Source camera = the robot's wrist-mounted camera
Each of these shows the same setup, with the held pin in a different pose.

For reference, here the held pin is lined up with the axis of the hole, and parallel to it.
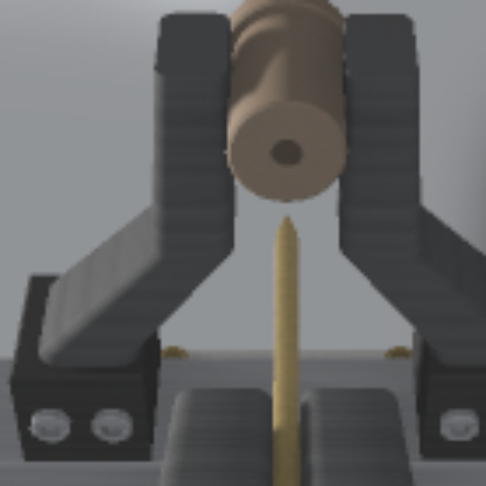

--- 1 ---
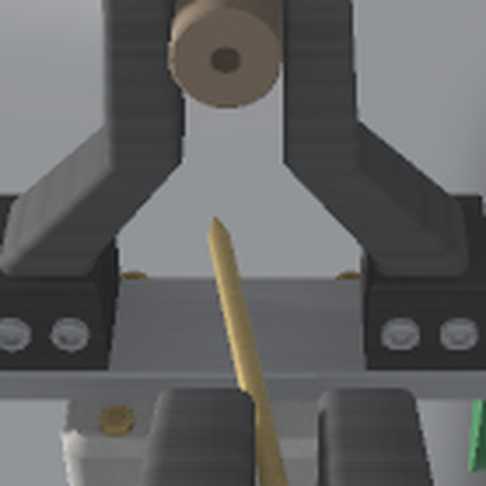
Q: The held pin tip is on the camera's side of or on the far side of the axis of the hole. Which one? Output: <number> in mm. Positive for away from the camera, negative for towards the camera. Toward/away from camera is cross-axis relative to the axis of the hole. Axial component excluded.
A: 3.3
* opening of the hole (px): (225, 61)

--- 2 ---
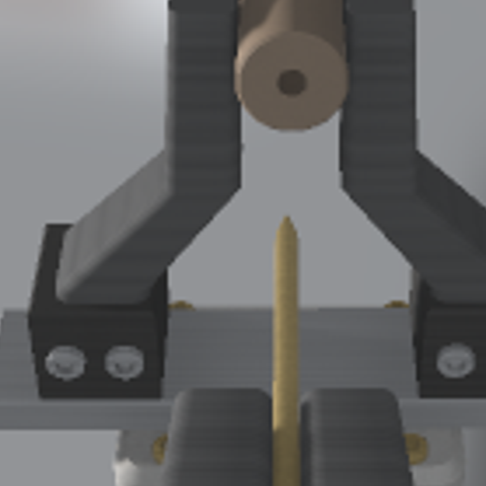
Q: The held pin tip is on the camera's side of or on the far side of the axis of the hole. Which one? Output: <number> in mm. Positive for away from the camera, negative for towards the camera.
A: 1.7
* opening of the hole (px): (292, 84)

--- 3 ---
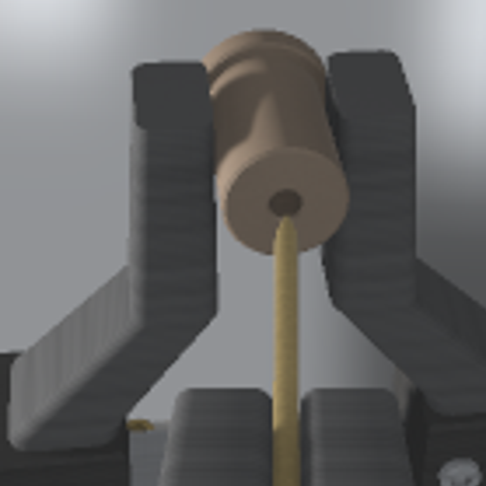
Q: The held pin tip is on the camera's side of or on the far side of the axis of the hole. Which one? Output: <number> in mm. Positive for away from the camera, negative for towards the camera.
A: 1.2
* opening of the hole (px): (286, 205)
